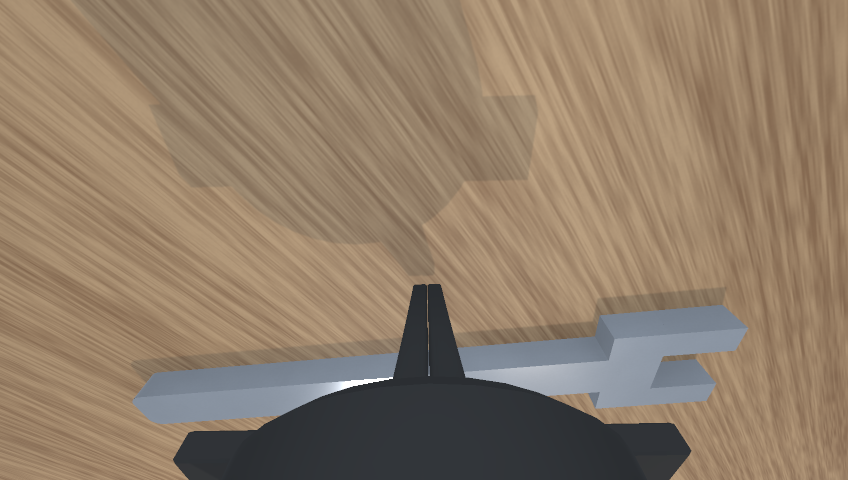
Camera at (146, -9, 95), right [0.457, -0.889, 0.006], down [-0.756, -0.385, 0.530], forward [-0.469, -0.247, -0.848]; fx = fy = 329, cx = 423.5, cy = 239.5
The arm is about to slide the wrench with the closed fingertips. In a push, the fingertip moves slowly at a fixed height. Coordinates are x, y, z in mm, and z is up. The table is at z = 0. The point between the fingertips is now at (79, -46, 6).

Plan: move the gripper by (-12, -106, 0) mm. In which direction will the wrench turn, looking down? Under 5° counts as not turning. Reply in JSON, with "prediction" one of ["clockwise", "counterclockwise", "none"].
{"prediction": "clockwise"}
